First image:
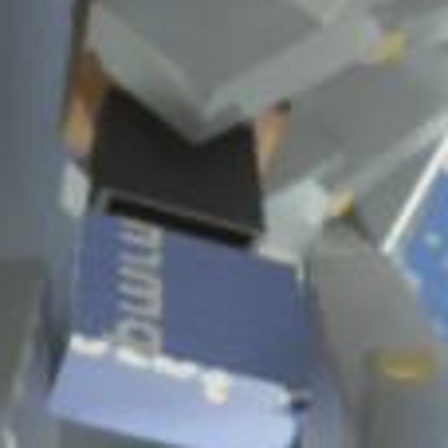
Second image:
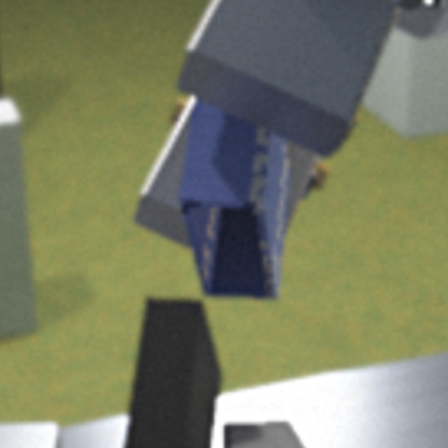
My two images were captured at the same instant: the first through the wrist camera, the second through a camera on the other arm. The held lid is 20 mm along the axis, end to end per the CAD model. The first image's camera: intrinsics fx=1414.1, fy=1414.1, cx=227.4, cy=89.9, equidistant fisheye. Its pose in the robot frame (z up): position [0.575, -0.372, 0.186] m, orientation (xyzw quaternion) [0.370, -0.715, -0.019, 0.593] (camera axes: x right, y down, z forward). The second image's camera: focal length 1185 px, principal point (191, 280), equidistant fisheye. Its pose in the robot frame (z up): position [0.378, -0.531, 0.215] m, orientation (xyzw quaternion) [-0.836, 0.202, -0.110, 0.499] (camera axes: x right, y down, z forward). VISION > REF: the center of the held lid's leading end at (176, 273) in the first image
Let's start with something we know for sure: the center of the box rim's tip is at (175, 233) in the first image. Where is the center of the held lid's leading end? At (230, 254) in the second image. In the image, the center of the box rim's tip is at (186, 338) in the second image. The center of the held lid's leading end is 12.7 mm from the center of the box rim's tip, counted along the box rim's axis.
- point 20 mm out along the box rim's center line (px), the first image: (178, 348)
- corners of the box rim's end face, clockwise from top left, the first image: (101, 187), (267, 233), (247, 277), (84, 233)
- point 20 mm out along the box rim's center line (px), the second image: (206, 198)
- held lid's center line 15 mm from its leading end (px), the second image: (242, 156)
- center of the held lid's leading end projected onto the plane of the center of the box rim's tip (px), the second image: (219, 345)
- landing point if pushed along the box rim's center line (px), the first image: (174, 203)

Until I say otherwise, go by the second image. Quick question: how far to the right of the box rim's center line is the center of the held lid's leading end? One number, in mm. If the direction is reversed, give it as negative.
4.0

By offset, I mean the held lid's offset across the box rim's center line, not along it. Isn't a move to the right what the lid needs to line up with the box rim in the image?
No

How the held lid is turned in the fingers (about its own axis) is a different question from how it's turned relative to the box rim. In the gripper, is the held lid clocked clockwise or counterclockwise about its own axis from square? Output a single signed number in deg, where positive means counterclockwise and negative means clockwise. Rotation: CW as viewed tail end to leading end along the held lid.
-19.6

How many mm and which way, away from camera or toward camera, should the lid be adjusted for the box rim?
0.7 mm toward the camera.

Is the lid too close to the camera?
No.

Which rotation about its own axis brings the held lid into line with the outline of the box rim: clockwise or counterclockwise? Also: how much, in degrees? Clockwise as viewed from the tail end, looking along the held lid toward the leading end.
0.0°
